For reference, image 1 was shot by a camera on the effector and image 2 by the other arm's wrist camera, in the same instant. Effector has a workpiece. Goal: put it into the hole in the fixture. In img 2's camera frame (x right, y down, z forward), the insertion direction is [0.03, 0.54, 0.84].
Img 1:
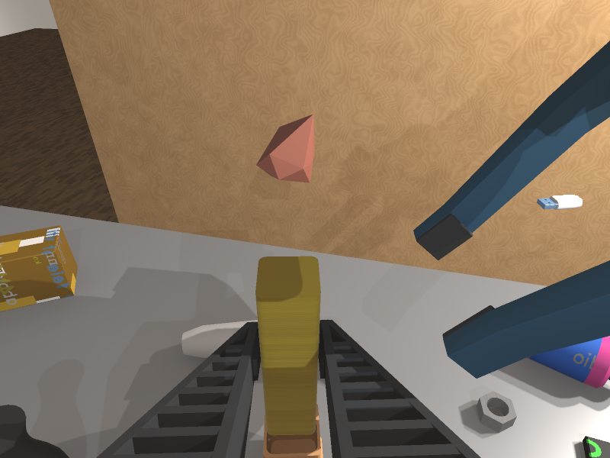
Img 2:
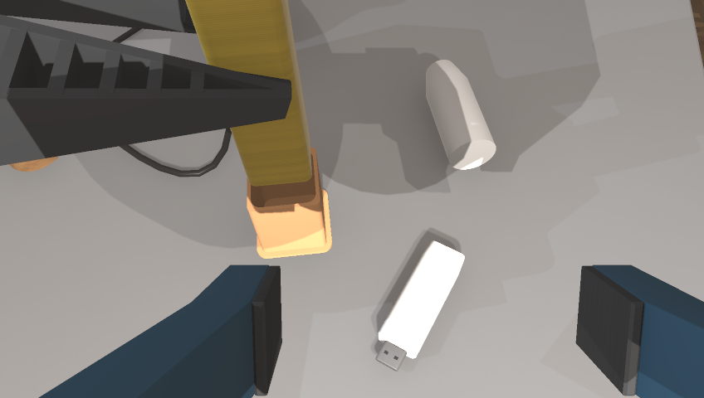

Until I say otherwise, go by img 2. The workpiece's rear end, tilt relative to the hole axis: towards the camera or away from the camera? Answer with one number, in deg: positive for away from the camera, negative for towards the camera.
-1
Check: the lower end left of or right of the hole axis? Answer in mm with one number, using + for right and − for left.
+0.7
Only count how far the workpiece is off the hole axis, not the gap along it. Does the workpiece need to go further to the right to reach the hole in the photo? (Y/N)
N
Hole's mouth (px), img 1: (291, 428)
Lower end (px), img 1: (291, 411)
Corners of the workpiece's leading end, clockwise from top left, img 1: (268, 391), (313, 390), (316, 434), (266, 435)
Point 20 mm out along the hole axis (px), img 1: (290, 401)
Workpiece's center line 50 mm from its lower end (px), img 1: (289, 330)
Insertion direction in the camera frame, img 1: [0.01, 0.82, 0.57]
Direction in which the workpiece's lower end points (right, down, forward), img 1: [-0.01, 0.82, 0.57]
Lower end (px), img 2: (279, 158)
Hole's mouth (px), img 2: (282, 178)
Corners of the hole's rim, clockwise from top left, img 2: (250, 155), (312, 149), (316, 201), (250, 208)
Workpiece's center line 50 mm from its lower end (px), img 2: (250, 40)
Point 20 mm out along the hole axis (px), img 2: (273, 141)
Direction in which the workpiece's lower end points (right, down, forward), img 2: [0.03, 0.52, 0.85]
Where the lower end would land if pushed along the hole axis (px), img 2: (284, 178)
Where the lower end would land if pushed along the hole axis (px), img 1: (291, 427)
